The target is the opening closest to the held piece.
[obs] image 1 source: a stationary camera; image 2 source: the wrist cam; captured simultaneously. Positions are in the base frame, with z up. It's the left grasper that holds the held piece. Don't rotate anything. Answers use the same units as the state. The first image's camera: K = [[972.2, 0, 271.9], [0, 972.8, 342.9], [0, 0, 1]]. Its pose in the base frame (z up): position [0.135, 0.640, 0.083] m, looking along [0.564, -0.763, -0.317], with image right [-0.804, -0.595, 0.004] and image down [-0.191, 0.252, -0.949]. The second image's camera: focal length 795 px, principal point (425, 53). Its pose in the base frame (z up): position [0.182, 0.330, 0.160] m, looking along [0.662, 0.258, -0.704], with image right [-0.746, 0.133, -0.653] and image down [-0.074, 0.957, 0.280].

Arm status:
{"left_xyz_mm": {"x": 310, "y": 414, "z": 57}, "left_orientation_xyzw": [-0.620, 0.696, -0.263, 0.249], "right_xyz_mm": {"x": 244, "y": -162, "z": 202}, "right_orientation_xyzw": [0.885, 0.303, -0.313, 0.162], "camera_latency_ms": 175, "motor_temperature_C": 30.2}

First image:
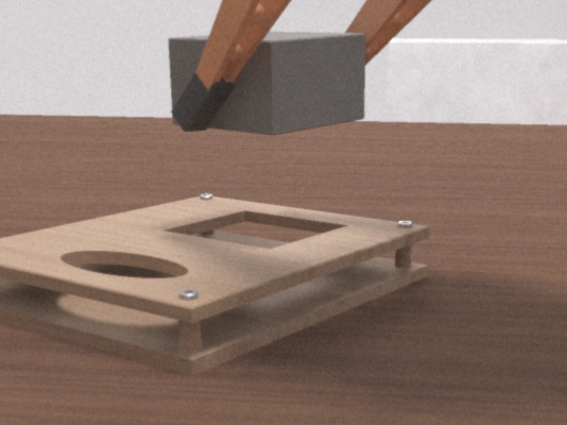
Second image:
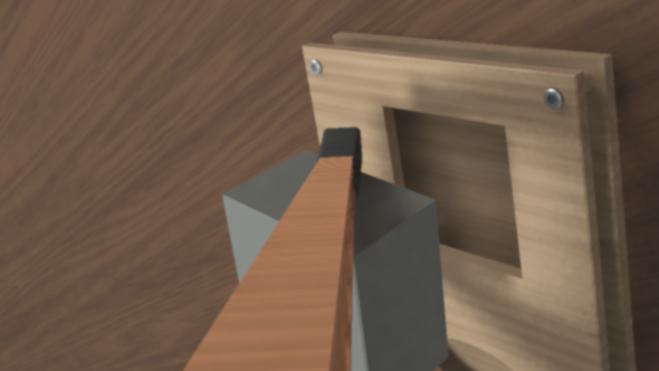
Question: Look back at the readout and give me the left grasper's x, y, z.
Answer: {"x": 310, "y": 414, "z": 57}
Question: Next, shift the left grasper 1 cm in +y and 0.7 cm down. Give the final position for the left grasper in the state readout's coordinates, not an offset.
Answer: {"x": 310, "y": 424, "z": 50}
